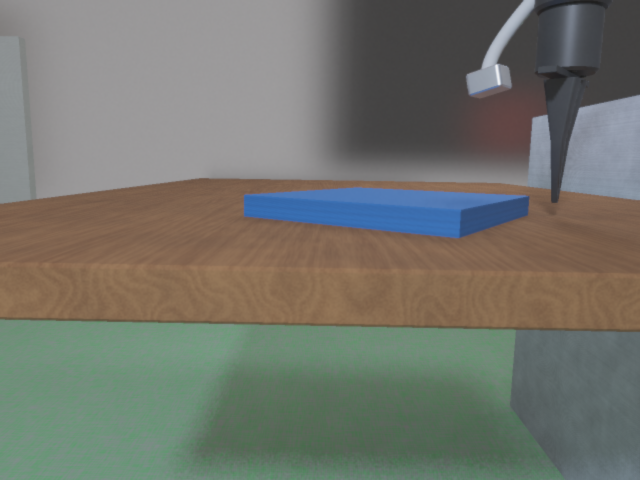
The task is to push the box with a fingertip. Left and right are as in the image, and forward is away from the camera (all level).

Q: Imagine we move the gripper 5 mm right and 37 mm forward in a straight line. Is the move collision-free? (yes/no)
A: yes
